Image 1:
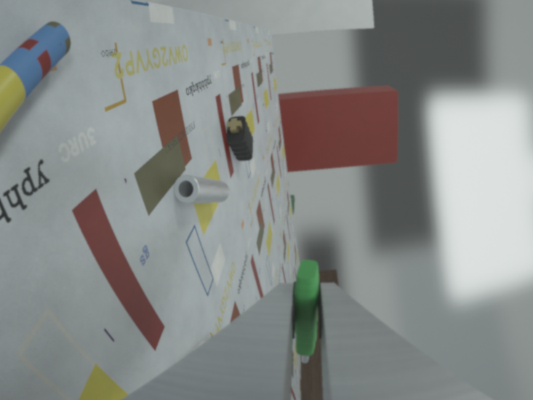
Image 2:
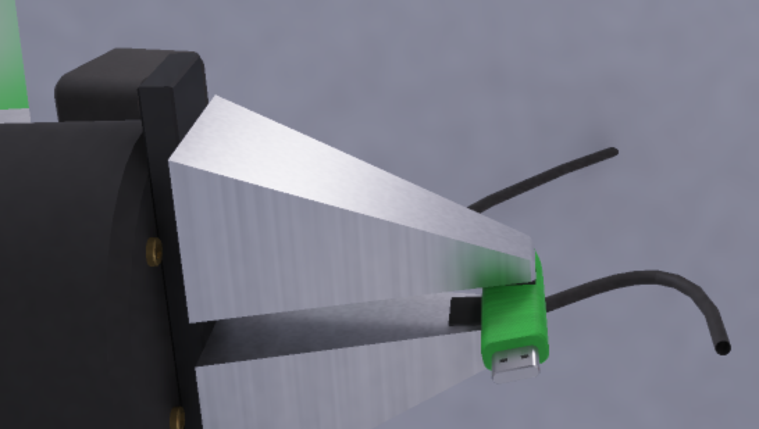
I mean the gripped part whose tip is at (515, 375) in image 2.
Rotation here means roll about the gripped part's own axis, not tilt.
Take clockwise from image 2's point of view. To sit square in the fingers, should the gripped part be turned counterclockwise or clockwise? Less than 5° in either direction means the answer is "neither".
Clockwise
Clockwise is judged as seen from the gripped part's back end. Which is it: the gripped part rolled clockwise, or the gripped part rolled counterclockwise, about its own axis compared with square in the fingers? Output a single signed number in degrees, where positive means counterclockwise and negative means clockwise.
-9
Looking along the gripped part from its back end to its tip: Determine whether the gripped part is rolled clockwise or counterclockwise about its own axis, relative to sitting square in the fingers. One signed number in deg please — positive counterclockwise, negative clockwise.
-9
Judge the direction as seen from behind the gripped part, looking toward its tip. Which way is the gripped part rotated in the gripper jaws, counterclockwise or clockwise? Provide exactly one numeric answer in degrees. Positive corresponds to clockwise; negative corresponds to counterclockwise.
9
